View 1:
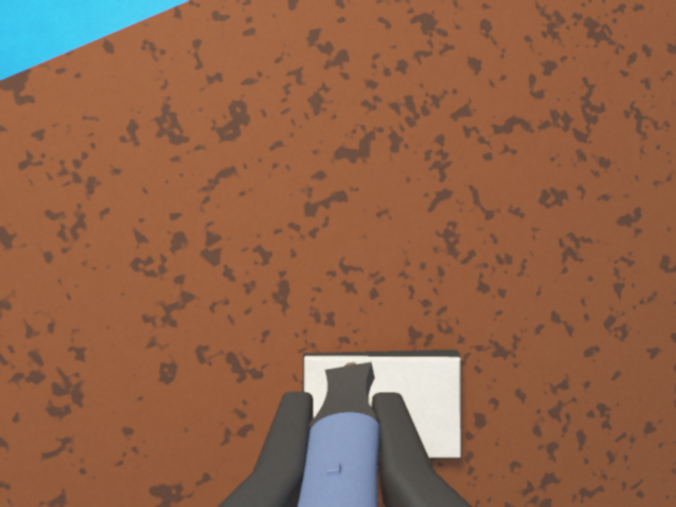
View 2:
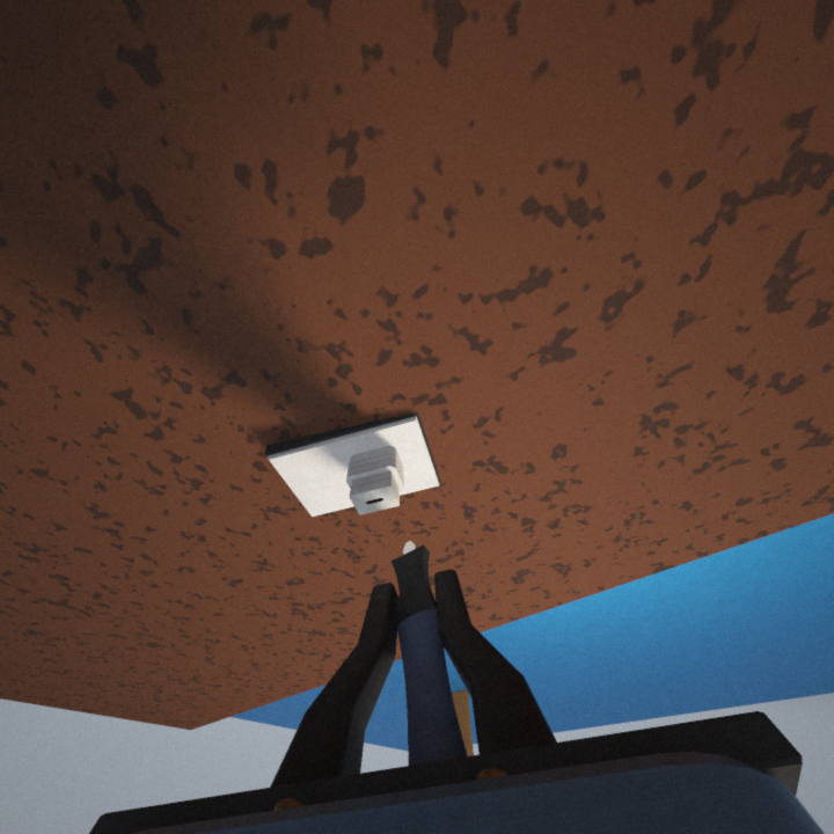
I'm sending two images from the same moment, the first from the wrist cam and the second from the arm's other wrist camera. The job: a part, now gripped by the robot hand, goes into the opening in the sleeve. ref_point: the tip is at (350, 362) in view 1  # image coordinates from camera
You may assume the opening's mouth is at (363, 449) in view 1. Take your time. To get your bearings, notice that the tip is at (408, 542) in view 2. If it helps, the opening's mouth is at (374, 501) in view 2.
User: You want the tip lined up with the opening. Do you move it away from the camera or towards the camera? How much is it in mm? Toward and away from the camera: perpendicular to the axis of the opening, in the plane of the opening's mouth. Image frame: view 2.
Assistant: 24.9 mm towards

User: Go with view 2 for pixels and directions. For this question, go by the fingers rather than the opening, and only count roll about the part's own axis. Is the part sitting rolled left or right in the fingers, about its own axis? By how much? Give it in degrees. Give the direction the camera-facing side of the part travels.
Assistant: 13 degrees left

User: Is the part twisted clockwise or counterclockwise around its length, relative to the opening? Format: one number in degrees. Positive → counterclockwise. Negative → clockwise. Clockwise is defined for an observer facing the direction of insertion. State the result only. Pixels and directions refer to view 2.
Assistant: 13

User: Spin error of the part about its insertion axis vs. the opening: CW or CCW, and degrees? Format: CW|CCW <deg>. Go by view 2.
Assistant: CCW 13

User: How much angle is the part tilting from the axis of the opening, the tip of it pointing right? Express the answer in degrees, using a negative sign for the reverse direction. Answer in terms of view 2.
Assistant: -3

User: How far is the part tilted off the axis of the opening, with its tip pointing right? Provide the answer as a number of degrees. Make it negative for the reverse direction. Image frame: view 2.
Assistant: -3

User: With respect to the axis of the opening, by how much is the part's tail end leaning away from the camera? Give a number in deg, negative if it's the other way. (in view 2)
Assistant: -8

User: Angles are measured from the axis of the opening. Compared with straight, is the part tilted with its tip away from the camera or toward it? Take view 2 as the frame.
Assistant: It's tilted with its tip away from the camera.
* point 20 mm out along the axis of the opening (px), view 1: (372, 505)
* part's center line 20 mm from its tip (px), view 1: (347, 400)
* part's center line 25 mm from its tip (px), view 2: (416, 603)
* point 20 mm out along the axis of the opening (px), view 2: (371, 553)
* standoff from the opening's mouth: 0.3 mm
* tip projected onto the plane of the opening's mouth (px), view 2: (408, 541)
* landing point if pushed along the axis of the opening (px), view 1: (350, 362)
